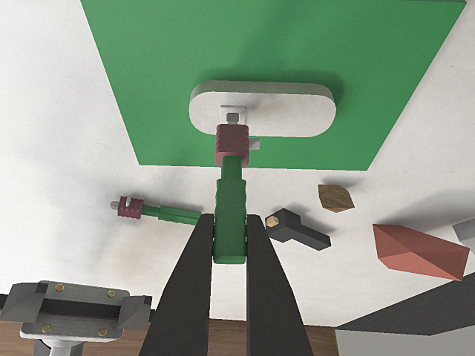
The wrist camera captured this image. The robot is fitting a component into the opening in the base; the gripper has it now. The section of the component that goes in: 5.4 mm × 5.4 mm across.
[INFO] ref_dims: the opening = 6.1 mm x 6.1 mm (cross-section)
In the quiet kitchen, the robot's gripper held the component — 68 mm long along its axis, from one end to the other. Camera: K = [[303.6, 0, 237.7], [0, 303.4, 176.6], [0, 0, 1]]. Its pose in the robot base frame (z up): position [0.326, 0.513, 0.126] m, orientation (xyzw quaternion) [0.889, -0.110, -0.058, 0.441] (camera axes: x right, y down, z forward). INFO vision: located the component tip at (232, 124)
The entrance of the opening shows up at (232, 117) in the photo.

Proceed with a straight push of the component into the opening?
Yes. It's lined up and straight, so push it straight in.

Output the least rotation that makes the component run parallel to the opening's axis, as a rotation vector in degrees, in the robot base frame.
[0, 0, 0]

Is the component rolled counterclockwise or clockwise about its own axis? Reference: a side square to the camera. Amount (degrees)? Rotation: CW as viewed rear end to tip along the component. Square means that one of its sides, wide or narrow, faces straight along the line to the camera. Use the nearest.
Hard to tell from this view: probably between 16° clockwise and 13° counterclockwise. A closer look or another angle would help.

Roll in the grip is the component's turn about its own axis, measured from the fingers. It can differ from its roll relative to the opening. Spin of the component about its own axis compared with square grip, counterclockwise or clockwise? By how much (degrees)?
Hard to tell from this view: somewhere between 18° clockwise and 10° counterclockwise. I'd look again from closer, or from another side.

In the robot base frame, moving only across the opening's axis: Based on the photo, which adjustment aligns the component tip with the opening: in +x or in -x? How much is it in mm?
0 mm

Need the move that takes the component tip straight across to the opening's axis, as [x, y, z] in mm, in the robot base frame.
[0.0, 0.0, 0.0]

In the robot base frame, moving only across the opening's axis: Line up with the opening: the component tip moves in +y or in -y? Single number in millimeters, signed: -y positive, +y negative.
0
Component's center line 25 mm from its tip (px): (231, 164)
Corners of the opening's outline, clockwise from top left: (226, 112), (239, 113), (238, 122), (226, 122)
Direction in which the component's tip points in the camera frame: [0.01, -0.80, 0.60]
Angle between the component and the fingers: 0°
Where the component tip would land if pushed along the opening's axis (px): (232, 117)
